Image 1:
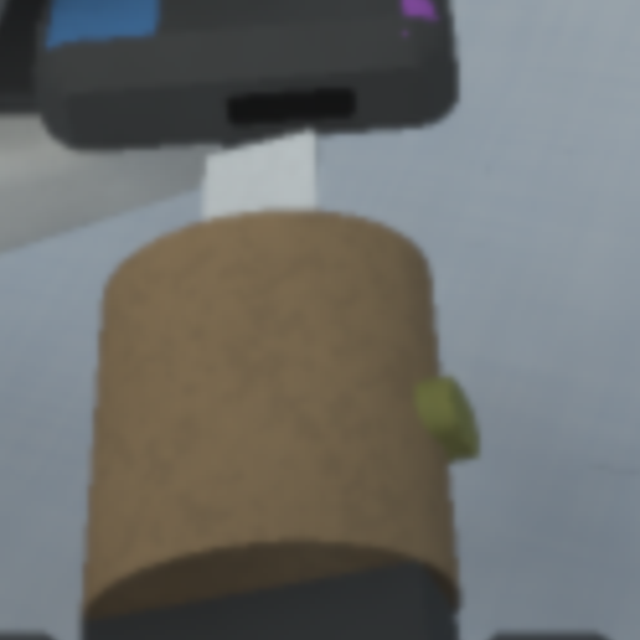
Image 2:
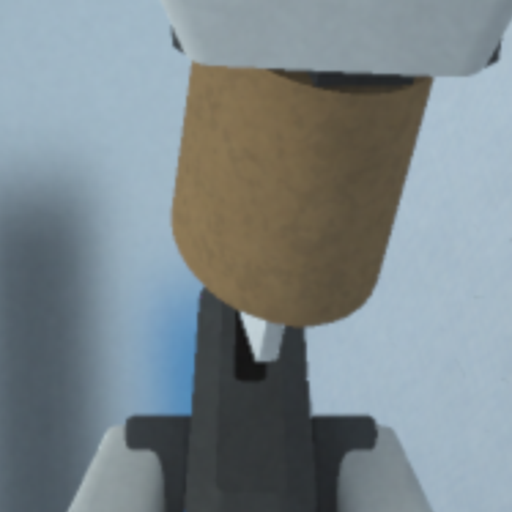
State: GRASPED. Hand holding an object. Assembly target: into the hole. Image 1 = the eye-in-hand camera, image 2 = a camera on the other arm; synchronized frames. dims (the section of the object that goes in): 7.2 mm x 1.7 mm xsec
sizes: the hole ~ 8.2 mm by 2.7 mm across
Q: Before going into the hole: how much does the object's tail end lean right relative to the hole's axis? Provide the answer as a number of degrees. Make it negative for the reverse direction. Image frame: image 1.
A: 1

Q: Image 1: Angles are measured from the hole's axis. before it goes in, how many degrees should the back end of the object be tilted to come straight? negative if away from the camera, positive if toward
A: +8°

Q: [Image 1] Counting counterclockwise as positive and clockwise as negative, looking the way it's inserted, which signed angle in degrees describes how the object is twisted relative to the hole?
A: 15°

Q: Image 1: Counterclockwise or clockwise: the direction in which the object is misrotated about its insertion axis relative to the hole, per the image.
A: counterclockwise

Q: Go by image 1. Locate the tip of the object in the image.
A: (264, 151)

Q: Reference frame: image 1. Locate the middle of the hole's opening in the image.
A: (290, 106)

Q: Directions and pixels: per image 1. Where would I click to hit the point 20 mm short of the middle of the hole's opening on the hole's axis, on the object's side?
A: (294, 358)

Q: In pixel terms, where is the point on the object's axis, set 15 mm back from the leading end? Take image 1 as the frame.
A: (266, 366)

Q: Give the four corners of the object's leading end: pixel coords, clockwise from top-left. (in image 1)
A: (204, 156), (314, 129), (323, 145), (214, 172)

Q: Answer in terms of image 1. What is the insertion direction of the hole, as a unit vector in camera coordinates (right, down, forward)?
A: [0.00, -0.57, 0.82]

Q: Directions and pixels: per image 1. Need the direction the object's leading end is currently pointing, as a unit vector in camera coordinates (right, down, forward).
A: [-0.01, -0.68, 0.73]

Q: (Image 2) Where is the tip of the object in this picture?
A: (255, 328)

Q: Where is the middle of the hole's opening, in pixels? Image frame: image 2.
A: (250, 342)

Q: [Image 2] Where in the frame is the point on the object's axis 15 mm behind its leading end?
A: (284, 182)

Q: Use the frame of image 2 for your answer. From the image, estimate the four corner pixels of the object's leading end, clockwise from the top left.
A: (234, 297), (253, 295), (277, 361), (256, 364)

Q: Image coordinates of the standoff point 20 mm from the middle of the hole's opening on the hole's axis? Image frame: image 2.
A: (250, 149)

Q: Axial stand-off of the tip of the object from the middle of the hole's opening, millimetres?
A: 3.4 mm

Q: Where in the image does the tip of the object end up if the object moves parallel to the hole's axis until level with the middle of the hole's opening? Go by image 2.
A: (255, 358)

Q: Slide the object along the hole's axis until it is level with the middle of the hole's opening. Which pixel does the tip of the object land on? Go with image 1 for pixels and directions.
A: (264, 113)
